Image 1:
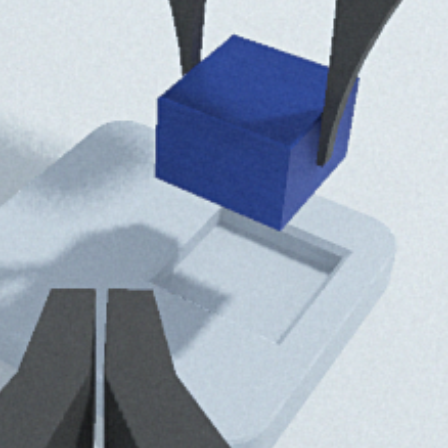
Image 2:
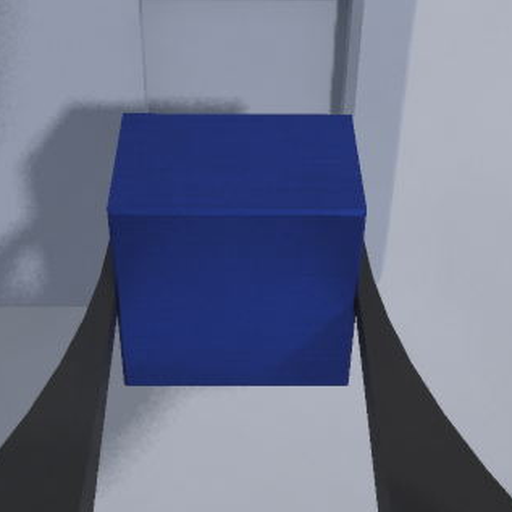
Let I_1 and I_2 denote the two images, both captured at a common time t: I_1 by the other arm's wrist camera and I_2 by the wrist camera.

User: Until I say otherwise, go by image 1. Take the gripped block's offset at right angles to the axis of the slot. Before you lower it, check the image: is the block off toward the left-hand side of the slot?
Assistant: Yes
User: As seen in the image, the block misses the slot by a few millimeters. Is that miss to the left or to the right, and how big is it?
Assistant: To the left, 1.7 mm
